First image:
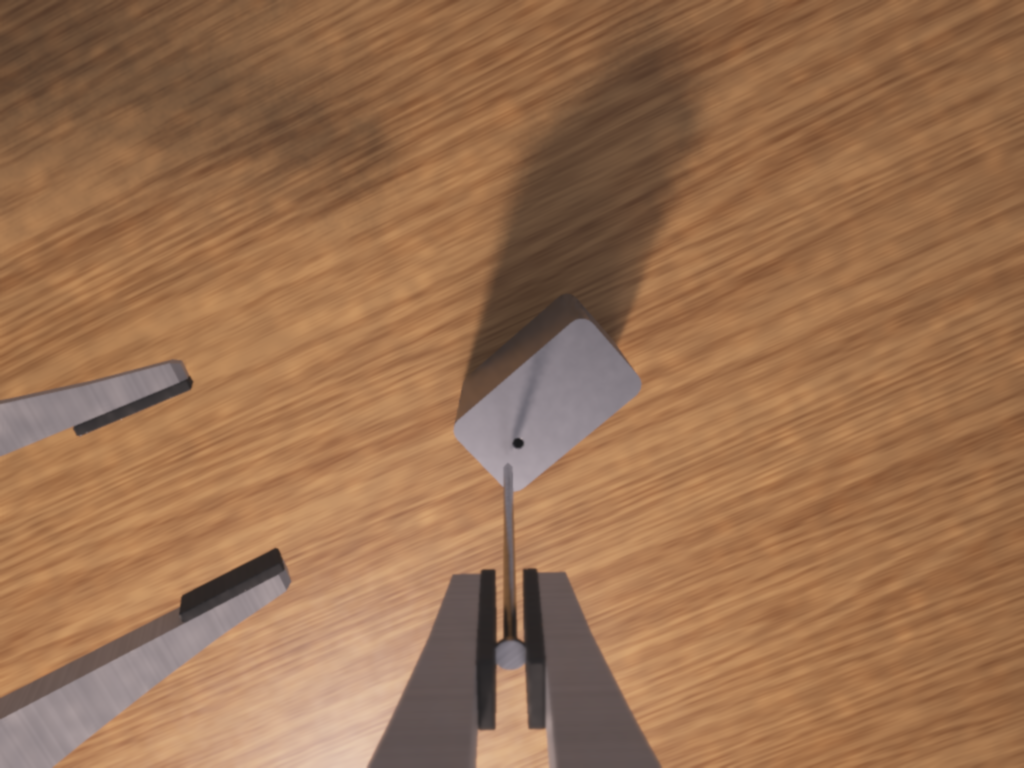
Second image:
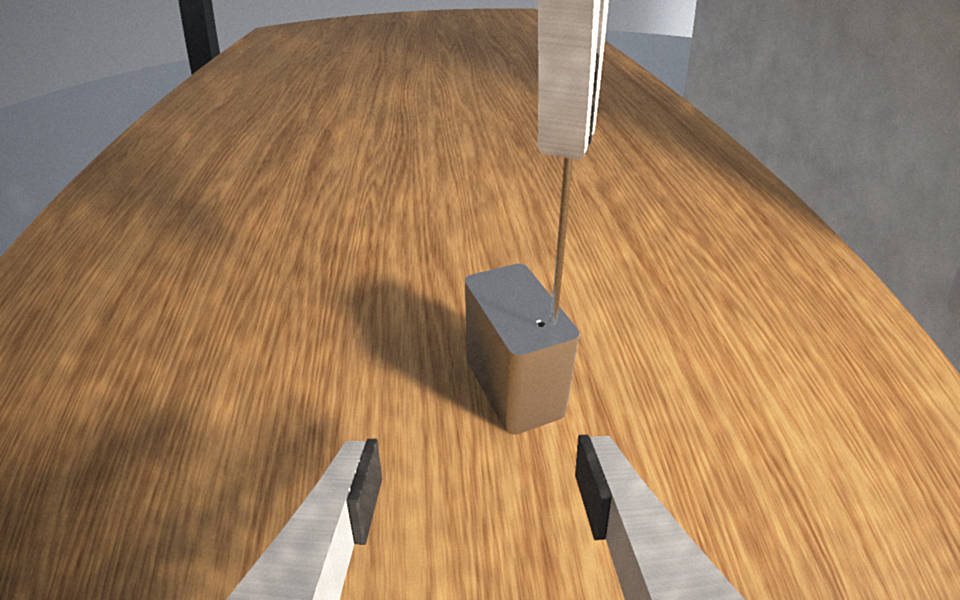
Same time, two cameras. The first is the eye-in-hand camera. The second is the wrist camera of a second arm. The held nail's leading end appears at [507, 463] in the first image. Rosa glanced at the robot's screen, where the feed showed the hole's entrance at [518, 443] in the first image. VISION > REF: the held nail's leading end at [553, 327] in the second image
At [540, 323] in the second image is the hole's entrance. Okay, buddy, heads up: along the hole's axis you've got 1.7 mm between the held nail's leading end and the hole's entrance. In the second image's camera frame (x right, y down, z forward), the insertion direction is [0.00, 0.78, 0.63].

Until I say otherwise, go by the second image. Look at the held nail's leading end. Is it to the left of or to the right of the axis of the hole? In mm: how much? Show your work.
Tip at [553, 327], hole at [540, 323]
Gap along the axis ≈ 1.7 mm
Pushed straight in, it lands at [552, 332]
Its miss has a component of 12.6 px to the right
Scale that way ≈ 3.19 px/mm
Offset = 12.6 / 3.19 = 3.9 mm
Answer: 3.9 mm right
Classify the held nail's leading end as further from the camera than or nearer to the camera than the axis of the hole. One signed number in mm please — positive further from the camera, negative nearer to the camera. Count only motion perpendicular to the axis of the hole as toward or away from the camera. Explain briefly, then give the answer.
The second image: tip at [553, 327], hole at [540, 323]
The first image: tip at [507, 463], hole at [518, 443]
Let g be the gap along the axis, d the offset away from the second image's camera, and s the offset to the right in the second image
s ≈ 3.9 mm
In the second image it looks -0.9 mm out along the axis: 0.75 g + 0.66 d - 0.01 s = -0.9
In the first image it looks -2.8 mm across the axis (right is positive): 0.99 d + 0.11 s = -2.8
Solving: g = 1.7 mm, d = -3.3 mm
Answer: -3.3
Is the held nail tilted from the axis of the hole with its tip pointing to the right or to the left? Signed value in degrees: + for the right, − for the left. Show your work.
Tip at [553, 327]
50 mm back along its center line: [566, 180]
If it were straight, that would be at [568, 180]
The difference has a component of 1.8 px to the left
At about 3.93 px/mm, that's 1.8 / 3.93 = 0.5 mm
Its rear end leans asin(0.5 / 50) = 1° that way, so its tip points to the right
Answer: 1
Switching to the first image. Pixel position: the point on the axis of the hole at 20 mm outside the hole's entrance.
[520, 475]
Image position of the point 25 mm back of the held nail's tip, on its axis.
[508, 507]
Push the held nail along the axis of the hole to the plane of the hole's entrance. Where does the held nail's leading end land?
[507, 460]
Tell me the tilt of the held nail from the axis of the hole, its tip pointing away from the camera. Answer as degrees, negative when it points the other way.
1
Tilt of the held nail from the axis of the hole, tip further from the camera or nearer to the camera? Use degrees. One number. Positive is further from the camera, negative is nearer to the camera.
1
